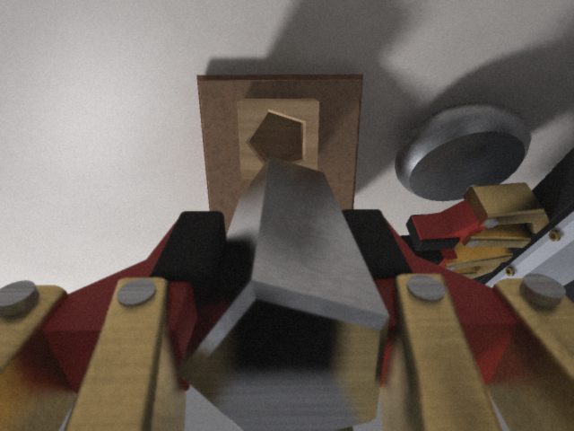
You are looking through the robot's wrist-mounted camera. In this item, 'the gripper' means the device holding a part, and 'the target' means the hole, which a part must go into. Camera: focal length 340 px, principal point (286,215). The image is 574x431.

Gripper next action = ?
Move the part 1.9 mm left and 4.9 mm up in the image. Then slide it straight in.

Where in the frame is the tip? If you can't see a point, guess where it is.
(285,198)

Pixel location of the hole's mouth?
(278,141)

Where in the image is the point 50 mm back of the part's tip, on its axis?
(289,324)

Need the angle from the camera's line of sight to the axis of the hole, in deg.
9°

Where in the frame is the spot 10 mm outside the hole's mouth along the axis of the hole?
(278,146)

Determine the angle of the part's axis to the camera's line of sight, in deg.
19°

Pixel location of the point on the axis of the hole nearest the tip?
(277,180)

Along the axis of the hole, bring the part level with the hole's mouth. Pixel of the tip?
(283,153)

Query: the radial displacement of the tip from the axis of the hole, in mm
5.3 mm

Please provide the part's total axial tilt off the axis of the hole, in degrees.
0°
